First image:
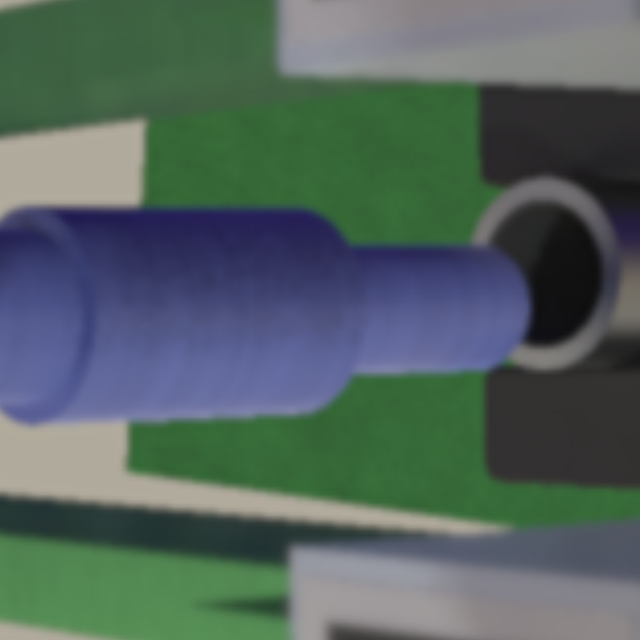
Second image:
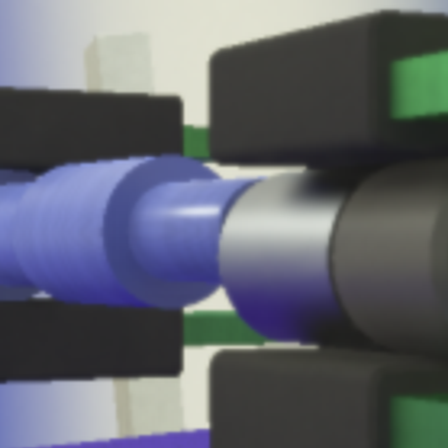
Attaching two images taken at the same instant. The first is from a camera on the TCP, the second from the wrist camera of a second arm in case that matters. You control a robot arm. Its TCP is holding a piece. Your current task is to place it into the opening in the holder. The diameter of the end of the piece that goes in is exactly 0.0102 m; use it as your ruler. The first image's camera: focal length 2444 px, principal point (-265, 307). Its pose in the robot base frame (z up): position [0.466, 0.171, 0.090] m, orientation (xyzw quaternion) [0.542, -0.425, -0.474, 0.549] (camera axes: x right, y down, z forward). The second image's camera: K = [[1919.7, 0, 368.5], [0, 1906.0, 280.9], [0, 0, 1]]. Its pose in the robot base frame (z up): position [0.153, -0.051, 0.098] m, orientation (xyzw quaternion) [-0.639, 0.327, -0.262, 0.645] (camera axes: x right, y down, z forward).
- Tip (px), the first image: (482, 306)
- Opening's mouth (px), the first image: (541, 274)
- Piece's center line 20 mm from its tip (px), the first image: (294, 310)
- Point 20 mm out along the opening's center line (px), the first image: (370, 274)
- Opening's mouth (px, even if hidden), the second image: (298, 257)
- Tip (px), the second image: (265, 230)
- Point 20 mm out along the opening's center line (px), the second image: (209, 257)
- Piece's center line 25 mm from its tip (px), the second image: (153, 232)
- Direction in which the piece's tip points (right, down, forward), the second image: [0.52, 0.01, -0.86]
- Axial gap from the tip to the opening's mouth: 7.7 mm
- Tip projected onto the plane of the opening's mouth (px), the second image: (302, 229)
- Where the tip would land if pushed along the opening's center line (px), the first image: (546, 305)
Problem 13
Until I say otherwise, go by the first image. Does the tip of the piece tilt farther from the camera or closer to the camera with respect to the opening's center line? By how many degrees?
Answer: 3° closer
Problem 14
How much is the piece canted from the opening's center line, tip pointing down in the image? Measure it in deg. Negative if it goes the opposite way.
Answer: 0
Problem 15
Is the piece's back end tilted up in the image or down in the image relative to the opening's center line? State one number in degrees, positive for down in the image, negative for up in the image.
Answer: 0
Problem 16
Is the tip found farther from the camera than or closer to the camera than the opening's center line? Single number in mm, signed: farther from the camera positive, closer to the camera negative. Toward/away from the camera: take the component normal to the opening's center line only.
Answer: -0.4
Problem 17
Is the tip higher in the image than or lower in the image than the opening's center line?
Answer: Lower
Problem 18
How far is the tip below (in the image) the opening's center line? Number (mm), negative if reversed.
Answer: 2.6
